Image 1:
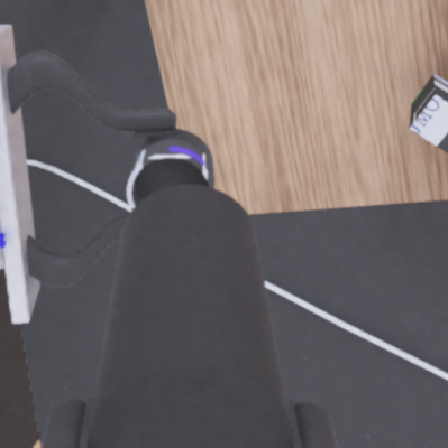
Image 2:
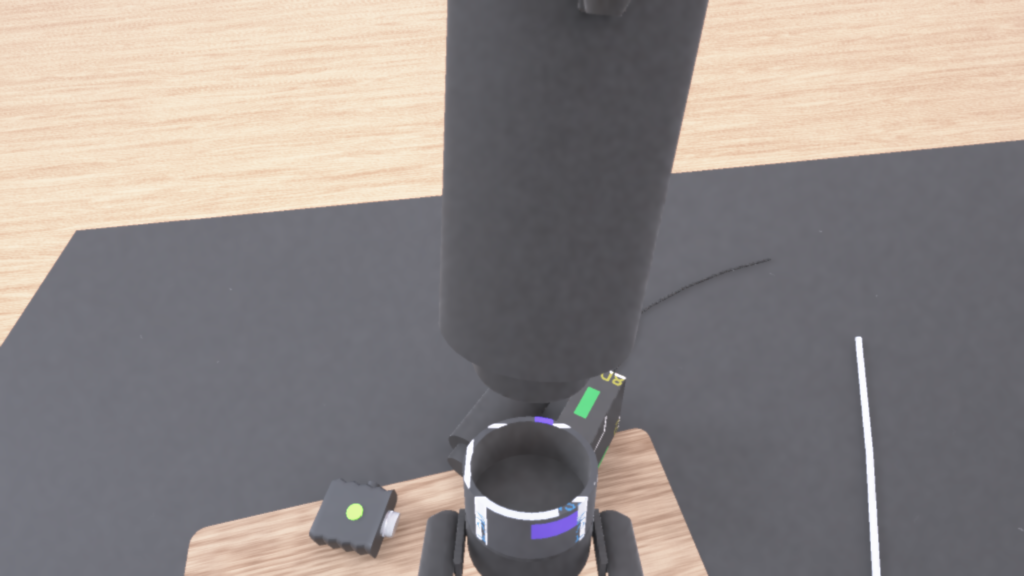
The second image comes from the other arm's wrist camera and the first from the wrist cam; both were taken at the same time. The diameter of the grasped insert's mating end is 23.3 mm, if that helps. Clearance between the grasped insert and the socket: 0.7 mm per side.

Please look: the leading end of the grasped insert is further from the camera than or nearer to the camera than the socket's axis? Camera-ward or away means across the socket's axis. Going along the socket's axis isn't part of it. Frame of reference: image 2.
further
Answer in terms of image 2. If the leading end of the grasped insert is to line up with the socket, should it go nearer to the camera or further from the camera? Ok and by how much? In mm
nearer, 6 mm
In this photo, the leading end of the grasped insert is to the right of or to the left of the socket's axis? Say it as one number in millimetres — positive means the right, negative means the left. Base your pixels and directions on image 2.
0
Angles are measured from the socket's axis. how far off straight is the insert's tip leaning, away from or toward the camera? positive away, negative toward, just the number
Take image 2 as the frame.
-2°
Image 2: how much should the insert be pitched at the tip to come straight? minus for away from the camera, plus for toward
-2°
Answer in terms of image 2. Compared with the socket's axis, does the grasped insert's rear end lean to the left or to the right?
right
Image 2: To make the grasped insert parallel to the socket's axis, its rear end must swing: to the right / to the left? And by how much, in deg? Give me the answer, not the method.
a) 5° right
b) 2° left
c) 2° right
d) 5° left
d
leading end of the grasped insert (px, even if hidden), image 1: [188, 223]
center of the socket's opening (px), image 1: [170, 193]
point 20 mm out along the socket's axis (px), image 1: [167, 223]
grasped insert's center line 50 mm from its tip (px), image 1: [189, 349]
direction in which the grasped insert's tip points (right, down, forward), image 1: [-0.01, -0.40, 0.92]
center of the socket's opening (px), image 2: [530, 462]
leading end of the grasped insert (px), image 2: [531, 366]
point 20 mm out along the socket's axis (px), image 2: [531, 385]
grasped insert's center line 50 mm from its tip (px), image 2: [563, 103]
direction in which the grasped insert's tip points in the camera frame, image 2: [-0.08, 0.88, 0.47]
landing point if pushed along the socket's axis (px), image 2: [530, 441]
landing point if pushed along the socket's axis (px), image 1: [189, 194]
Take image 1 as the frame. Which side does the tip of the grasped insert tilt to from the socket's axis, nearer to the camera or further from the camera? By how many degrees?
nearer, 5°
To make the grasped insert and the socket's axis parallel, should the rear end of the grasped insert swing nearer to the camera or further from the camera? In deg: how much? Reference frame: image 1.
nearer, 5°
